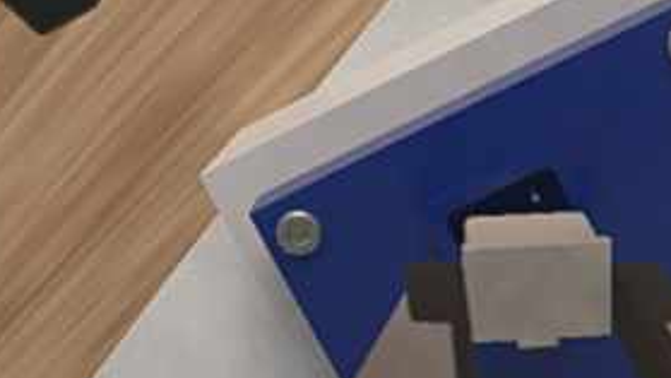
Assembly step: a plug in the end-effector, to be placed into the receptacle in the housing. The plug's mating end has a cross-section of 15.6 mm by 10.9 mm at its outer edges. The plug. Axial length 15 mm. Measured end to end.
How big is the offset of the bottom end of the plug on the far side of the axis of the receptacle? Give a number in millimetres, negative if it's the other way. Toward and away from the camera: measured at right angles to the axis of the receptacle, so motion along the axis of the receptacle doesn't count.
1.7

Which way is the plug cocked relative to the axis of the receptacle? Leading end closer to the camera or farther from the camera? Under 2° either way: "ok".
ok

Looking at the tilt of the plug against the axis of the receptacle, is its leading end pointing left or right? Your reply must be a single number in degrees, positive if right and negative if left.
0

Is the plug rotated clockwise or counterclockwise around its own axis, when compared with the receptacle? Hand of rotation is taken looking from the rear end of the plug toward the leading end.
clockwise

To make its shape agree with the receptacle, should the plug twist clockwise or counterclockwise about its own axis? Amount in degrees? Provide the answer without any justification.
24° counterclockwise

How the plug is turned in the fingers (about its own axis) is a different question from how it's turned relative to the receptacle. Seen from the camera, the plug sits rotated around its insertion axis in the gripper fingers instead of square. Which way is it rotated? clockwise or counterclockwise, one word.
counterclockwise

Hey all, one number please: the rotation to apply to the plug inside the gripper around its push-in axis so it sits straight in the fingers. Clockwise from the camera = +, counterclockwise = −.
3°
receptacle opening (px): [514, 227]
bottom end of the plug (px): [526, 255]
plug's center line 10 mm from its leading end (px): [534, 279]
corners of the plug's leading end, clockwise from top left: [464, 217], [585, 211], [586, 292], [467, 298]
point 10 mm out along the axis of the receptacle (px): [521, 248]
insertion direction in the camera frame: [-0.01, -0.24, 0.97]
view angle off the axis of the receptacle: 16°
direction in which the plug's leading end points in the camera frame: [-0.01, -0.24, 0.97]
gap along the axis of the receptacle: 7.9 mm
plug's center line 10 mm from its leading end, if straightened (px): [534, 279]
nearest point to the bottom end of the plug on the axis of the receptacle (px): [519, 243]
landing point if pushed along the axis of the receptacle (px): [521, 238]
